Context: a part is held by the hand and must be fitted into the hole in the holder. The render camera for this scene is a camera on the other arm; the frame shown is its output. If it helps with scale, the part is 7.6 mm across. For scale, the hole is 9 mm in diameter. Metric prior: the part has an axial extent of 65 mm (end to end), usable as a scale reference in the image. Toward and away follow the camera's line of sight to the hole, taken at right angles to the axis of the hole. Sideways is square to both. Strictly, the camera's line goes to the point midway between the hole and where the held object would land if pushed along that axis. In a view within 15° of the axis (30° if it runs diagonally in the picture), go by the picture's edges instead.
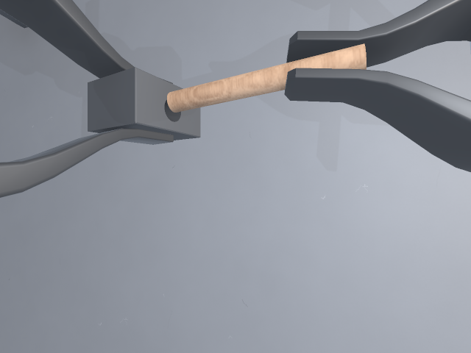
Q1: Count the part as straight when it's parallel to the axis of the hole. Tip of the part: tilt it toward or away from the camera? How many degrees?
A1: Away, 7°
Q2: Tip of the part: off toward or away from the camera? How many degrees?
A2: Toward, 7°
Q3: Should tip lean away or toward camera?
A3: away
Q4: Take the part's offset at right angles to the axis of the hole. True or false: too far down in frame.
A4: False
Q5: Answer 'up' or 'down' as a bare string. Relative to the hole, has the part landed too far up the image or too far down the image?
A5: up
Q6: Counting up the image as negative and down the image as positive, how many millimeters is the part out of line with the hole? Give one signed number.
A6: -2.7 mm
